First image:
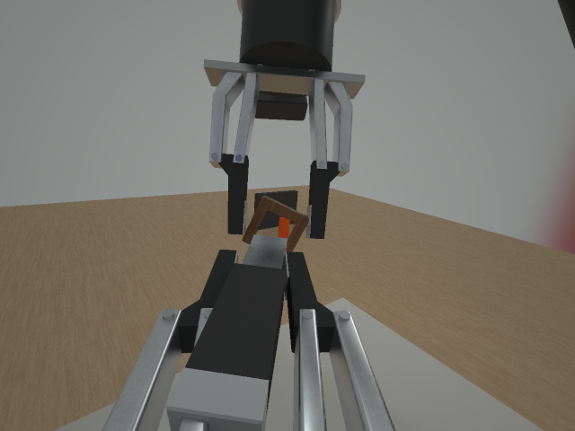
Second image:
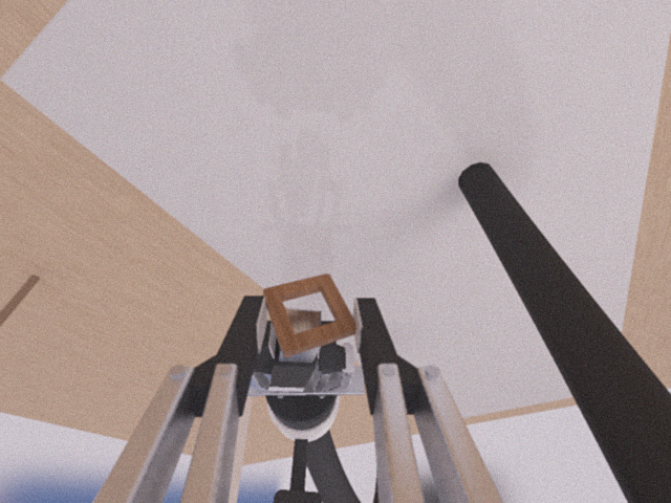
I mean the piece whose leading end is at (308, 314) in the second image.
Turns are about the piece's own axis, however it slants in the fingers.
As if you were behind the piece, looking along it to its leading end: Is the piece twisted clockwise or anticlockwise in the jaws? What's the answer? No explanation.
anticlockwise
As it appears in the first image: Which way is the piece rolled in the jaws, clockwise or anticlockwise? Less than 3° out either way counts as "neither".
clockwise
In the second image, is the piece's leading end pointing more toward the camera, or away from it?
away
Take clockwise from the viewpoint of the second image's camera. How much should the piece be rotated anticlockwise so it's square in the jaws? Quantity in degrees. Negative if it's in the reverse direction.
-22
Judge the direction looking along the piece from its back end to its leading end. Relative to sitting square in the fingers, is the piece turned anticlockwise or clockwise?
anticlockwise
